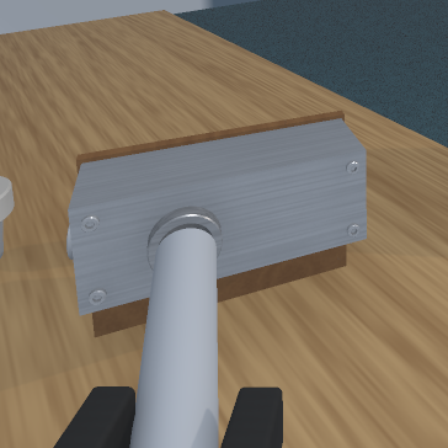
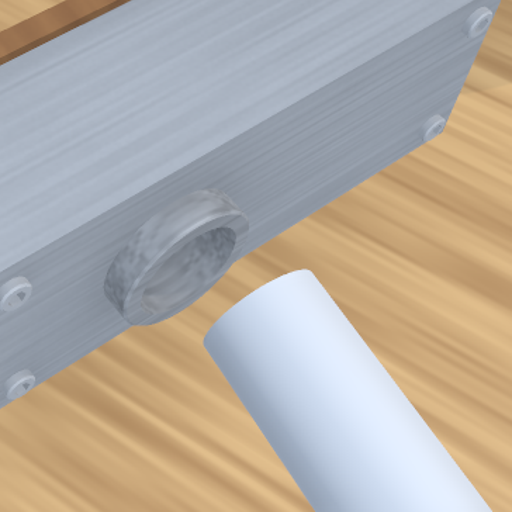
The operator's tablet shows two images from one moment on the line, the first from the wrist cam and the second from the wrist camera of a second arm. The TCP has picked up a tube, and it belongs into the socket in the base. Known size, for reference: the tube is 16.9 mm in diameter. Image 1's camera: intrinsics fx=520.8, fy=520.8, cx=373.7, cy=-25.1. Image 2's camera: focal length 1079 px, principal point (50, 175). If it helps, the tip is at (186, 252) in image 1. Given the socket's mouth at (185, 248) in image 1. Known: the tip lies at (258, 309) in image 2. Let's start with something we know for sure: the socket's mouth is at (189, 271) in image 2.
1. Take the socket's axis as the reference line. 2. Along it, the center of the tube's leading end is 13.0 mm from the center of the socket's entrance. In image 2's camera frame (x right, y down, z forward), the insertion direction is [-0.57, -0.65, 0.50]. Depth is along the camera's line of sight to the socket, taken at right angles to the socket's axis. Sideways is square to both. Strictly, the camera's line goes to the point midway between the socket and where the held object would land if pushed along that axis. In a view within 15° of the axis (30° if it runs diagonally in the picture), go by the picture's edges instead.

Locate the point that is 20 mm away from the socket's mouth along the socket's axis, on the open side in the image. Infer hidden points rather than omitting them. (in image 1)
(188, 293)
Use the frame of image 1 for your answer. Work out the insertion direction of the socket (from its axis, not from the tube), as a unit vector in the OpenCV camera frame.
[-0.37, -0.15, 0.91]
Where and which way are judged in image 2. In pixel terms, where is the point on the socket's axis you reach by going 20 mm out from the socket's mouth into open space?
(284, 377)
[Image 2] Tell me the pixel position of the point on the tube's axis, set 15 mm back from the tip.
(327, 407)
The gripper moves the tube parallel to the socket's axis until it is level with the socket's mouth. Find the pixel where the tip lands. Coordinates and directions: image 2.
(194, 241)
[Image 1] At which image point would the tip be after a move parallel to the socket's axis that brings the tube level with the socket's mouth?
(184, 226)
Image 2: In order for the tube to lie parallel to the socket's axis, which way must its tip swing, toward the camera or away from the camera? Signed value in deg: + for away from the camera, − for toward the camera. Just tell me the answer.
3
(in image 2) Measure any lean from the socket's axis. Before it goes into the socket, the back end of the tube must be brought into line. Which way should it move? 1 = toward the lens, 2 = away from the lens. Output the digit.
1
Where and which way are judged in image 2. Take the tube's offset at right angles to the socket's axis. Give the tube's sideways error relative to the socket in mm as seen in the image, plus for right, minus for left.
+3 mm
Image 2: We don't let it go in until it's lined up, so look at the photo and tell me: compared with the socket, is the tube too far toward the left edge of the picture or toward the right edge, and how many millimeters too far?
Toward the right edge, 3 mm
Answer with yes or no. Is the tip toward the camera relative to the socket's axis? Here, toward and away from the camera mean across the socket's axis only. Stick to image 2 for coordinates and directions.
Yes
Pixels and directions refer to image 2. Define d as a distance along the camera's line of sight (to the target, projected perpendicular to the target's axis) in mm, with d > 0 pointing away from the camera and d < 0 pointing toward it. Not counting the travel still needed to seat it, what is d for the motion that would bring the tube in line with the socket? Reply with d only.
7
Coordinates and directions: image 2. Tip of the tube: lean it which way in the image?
Left
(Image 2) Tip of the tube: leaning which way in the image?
Right
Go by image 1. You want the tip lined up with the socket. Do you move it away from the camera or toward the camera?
Away
